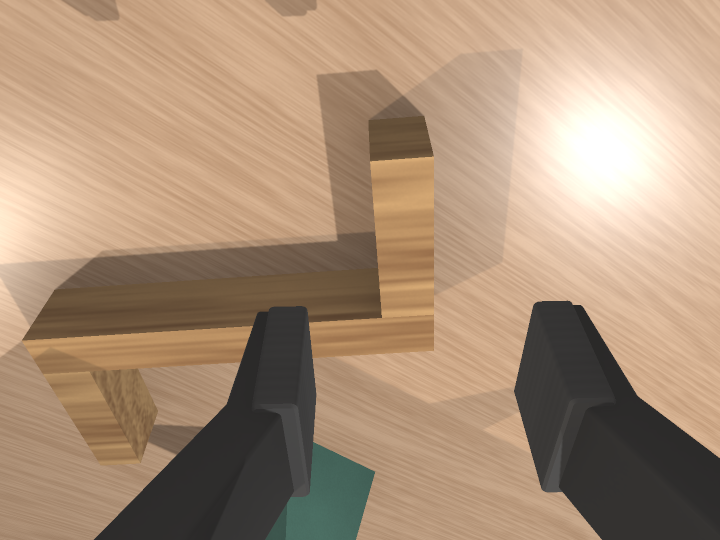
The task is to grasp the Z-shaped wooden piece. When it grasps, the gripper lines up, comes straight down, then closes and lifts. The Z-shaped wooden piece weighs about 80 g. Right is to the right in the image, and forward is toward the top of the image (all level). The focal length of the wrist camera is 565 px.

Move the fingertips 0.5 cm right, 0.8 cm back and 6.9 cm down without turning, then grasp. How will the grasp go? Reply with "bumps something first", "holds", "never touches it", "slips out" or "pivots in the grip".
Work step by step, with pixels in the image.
Open fingertips: (345, 203) and (481, 200)
Their height above the table: 2.5 cm
Way in: clear.
The fingers overlap it by 0.3 cm from their tips.
Width at the pads: 1.8 cm
Once gripped, the pads press on it head-on.
Weight: about 80 g
Center of mass: (236, 318), 8.2 cm horizontally from the middle of where it's gripped
The pads can hold that.
Answer: holds

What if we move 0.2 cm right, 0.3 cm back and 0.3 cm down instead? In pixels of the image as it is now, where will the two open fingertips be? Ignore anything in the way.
(323, 352) and (525, 348)

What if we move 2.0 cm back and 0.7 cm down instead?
(318, 393) and (499, 390)

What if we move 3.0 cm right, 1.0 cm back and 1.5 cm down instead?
(451, 335) and (632, 331)

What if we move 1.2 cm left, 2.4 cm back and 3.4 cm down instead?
(278, 322) and (430, 319)

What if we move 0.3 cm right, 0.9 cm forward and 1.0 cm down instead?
(325, 287) and (531, 283)

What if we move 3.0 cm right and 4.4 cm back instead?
(444, 477) and (613, 474)

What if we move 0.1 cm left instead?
(309, 353) and (519, 349)
